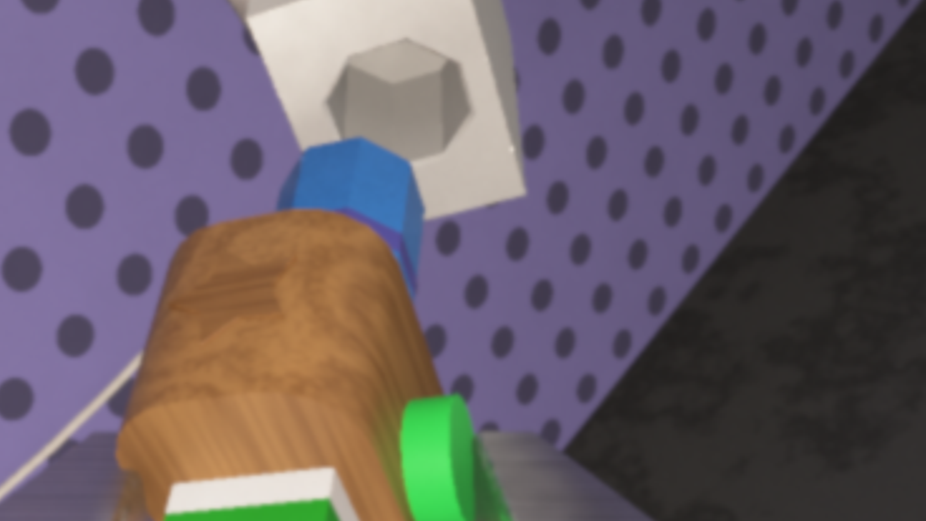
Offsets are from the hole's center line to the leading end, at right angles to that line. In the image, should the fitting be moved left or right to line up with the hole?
Right
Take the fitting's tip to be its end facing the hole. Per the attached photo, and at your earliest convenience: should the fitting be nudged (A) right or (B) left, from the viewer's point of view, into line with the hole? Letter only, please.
A
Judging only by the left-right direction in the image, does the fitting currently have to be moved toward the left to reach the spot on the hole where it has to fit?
No
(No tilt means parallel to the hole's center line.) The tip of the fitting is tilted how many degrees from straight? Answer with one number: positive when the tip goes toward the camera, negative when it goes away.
+2°
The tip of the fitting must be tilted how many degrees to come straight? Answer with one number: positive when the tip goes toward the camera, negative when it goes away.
-2°
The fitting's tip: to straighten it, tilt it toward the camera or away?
Away, by 2°.
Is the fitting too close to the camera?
No.
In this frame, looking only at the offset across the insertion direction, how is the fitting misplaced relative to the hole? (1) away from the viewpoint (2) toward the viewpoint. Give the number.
1
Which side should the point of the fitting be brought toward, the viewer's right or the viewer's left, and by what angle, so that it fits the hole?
The viewer's left, 5°
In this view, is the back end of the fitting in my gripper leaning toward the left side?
Yes
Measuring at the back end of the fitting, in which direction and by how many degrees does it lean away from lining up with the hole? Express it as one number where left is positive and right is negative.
+5°
